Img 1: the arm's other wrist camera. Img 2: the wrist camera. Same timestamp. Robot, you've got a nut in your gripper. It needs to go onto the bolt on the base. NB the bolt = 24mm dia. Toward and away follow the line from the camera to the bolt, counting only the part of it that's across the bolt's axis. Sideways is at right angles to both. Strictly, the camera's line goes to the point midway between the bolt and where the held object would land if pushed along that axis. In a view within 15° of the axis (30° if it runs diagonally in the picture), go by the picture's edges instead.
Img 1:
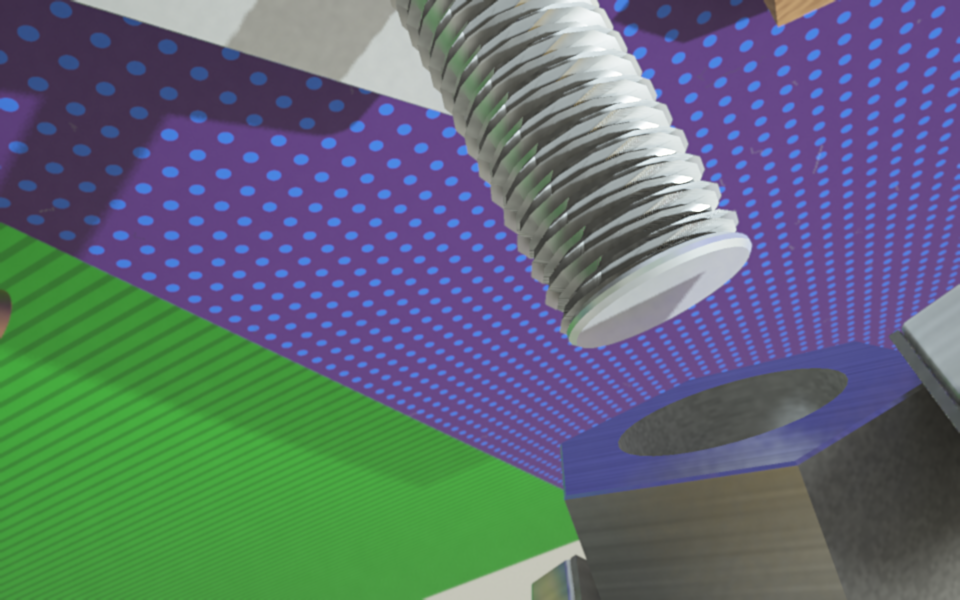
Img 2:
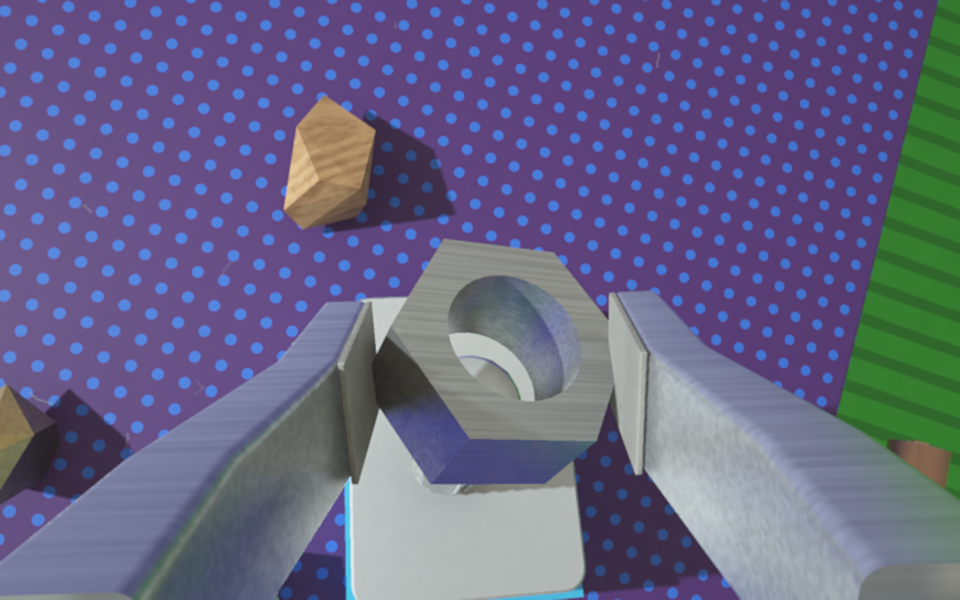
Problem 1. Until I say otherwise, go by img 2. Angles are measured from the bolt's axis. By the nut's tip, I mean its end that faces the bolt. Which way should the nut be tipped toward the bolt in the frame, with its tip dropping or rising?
rising
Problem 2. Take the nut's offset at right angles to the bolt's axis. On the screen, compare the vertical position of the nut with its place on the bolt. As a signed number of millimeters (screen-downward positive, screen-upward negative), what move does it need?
+1 mm
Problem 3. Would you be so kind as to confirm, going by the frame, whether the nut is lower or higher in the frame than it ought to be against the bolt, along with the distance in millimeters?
Higher, 1 mm
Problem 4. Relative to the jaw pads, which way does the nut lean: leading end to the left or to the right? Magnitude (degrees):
Left, 22 deg
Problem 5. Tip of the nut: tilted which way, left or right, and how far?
15° to the left
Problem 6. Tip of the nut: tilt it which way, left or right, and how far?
15° to the right
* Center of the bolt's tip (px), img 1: (662, 300)
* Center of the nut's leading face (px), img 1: (727, 409)
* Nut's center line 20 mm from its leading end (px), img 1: (789, 580)
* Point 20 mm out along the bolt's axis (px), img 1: (755, 461)
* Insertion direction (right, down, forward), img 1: [-0.41, -0.85, 0.33]
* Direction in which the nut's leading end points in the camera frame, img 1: [-0.35, -0.94, -0.01]
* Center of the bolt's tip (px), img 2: (468, 407)
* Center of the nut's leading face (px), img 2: (475, 388)
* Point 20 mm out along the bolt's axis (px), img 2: (478, 385)
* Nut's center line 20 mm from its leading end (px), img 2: (515, 336)
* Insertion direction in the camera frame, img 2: [-0.11, 0.34, 0.93]
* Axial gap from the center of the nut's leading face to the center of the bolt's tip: 14 mm
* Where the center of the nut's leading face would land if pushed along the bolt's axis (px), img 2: (469, 403)
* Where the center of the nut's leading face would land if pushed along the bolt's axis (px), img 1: (664, 301)
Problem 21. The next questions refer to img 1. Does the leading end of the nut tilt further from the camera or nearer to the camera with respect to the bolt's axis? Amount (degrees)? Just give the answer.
Nearer, 18 deg
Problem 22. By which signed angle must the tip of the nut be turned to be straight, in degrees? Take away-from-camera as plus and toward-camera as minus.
+18°
